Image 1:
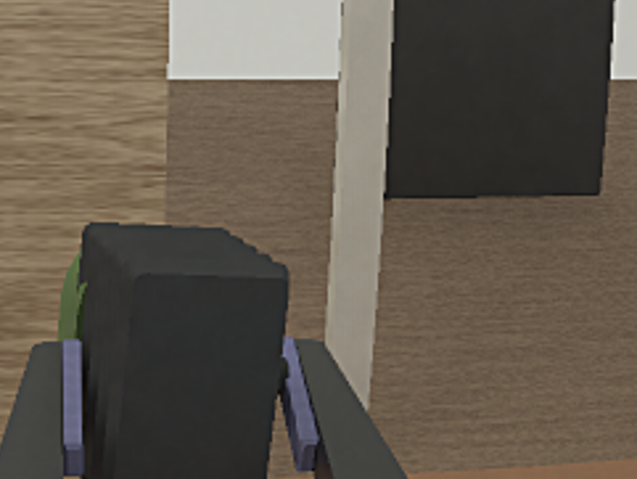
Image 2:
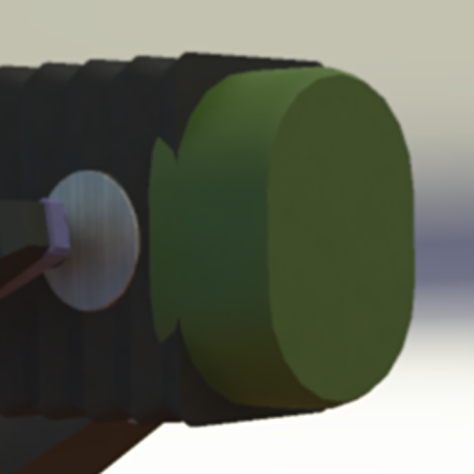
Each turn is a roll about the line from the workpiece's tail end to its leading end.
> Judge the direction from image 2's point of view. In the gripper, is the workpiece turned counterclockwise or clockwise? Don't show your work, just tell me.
Counterclockwise

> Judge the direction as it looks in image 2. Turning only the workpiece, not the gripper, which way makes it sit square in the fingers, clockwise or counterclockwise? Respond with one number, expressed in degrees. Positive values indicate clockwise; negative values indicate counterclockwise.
5

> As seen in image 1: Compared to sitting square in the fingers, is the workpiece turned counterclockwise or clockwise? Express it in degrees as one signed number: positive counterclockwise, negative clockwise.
-5

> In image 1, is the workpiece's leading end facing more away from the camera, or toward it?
Away

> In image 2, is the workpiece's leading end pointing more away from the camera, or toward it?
Toward
